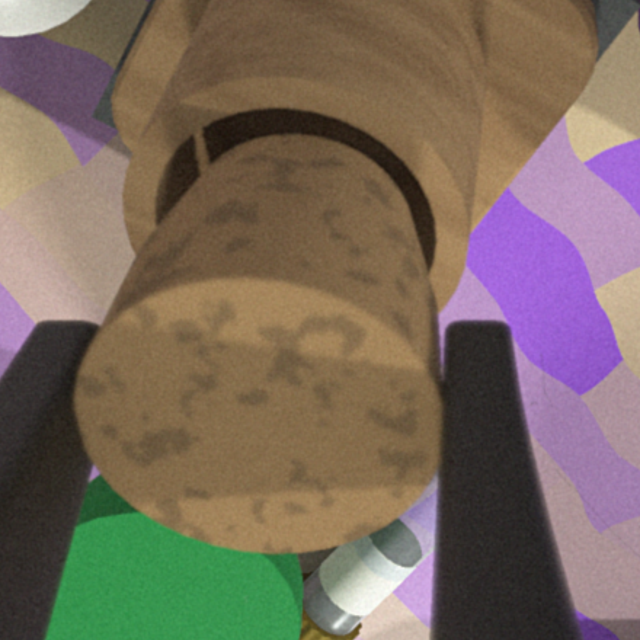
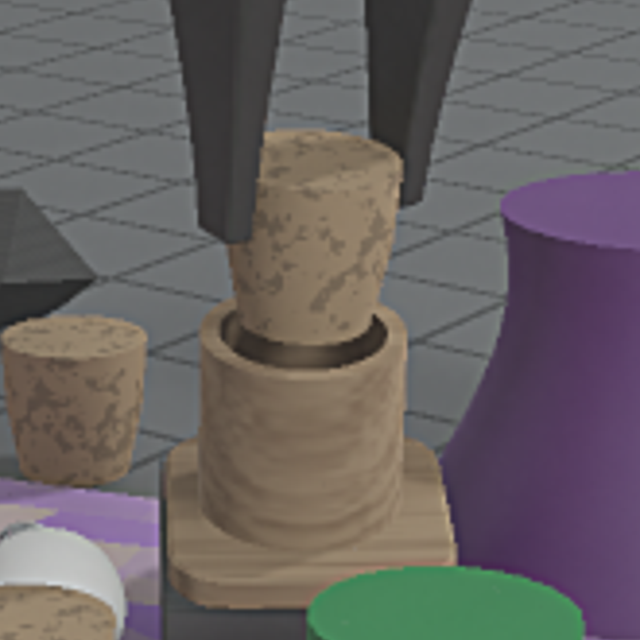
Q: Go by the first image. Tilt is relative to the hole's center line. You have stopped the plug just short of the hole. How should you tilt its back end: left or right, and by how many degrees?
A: Left, 2.6°
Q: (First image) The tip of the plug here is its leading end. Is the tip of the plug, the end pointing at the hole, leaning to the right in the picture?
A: No
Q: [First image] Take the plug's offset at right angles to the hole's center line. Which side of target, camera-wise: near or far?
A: Near.
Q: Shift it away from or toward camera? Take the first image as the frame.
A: Away
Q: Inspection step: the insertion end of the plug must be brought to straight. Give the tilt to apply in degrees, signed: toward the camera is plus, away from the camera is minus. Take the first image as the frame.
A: 3.0°
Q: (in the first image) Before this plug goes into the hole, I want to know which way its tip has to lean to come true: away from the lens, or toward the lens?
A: Toward the lens
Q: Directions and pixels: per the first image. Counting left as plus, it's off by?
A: -0.6 mm
